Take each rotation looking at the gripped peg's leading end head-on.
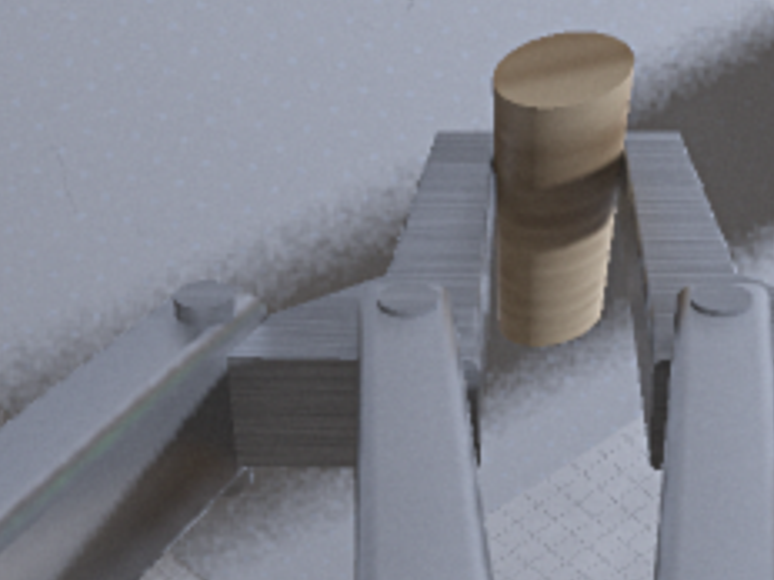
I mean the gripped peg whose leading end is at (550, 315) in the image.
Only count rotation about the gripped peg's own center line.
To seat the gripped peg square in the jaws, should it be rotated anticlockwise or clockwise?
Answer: anticlockwise
